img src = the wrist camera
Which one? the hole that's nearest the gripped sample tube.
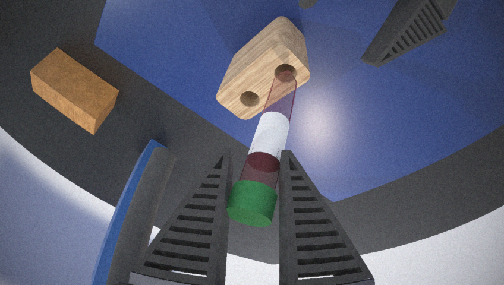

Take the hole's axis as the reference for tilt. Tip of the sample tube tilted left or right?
Right

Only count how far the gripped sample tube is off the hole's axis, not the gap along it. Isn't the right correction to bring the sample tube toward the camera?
No

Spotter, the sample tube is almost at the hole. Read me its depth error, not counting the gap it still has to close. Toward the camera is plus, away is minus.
+4.2 mm

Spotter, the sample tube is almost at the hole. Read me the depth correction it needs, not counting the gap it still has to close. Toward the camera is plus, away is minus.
-4.2 mm

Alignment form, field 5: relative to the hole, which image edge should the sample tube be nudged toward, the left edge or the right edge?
Left edge

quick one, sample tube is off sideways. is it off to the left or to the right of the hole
to the right
